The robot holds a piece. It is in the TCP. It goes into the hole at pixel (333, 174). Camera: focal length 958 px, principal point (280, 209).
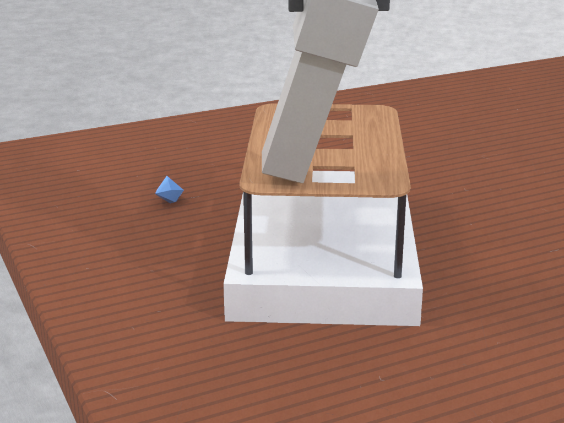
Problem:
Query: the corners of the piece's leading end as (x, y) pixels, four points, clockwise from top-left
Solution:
(263, 155), (299, 164), (300, 183), (263, 173)
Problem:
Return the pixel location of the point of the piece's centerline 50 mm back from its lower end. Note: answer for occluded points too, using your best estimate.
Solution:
(306, 97)
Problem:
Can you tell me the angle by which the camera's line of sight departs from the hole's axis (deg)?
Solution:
67 degrees
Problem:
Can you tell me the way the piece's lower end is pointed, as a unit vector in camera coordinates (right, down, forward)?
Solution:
[-0.29, 0.82, 0.50]
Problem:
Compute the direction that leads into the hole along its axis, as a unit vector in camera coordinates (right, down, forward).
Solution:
[0.00, 0.91, 0.42]
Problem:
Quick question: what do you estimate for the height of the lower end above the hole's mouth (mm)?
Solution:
7.1 mm
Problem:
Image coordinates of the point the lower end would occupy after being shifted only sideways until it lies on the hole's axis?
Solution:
(333, 163)
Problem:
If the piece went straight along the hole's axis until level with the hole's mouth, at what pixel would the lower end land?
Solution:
(281, 179)
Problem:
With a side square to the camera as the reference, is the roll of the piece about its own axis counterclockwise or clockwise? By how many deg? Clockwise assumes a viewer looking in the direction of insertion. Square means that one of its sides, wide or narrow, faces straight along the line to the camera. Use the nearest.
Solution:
Counterclockwise, 10 degrees
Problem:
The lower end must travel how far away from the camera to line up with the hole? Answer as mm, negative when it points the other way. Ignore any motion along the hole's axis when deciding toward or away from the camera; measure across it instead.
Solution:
9.4
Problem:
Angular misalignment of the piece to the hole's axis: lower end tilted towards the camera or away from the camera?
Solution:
Away
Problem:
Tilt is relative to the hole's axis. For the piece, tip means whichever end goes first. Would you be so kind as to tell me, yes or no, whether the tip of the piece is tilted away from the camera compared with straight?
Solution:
Yes
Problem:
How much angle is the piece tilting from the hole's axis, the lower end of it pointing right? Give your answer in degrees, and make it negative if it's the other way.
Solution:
-17
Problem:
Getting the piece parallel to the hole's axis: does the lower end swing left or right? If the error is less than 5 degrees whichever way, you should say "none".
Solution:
Right
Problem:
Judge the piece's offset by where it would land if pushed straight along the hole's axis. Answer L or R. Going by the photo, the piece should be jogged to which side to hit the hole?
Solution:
R
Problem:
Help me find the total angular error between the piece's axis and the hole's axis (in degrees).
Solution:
18 degrees
